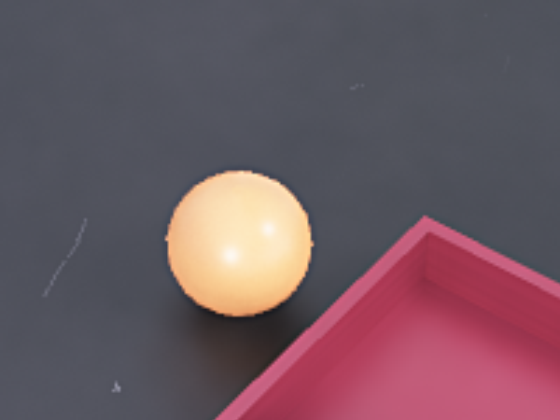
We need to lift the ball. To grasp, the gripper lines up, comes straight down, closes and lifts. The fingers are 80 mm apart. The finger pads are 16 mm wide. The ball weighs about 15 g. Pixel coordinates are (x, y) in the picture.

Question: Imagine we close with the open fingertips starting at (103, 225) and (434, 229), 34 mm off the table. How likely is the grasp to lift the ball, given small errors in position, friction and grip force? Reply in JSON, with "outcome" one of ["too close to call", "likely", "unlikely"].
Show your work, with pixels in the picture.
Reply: Way in: clear.
The fingers overlap it by 2 mm from their tips.
They meet a corner or a slope.
That's too steep for friction to hold.
Answer: {"outcome": "unlikely"}
